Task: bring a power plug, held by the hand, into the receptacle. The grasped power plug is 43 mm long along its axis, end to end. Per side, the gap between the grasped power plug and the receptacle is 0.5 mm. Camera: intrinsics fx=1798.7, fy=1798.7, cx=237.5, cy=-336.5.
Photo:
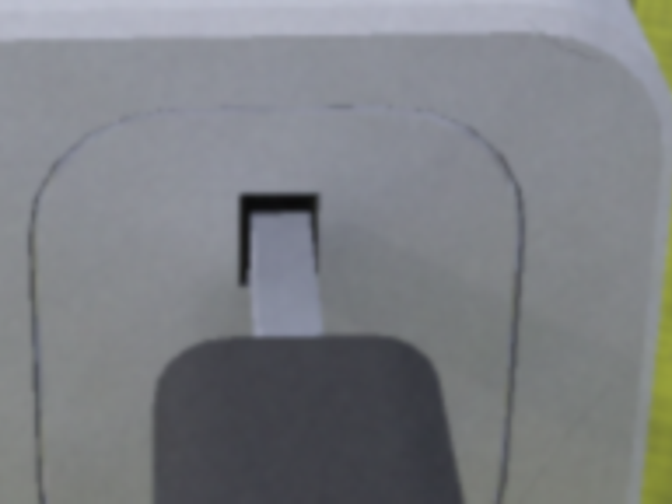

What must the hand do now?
It's lined up and straight, so push it straight in.
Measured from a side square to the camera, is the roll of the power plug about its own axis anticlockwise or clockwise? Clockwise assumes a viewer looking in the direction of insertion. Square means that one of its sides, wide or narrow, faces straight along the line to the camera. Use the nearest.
Clockwise
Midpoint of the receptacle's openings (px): [275, 364]
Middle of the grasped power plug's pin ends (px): [276, 372]
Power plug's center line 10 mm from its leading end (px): [285, 477]
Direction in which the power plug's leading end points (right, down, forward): [-0.04, -0.34, 0.94]
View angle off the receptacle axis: 41°
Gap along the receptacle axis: 1 mm
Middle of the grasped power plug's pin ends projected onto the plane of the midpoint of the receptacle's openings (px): [276, 362]
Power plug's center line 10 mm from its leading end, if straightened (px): [285, 477]
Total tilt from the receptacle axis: 0°
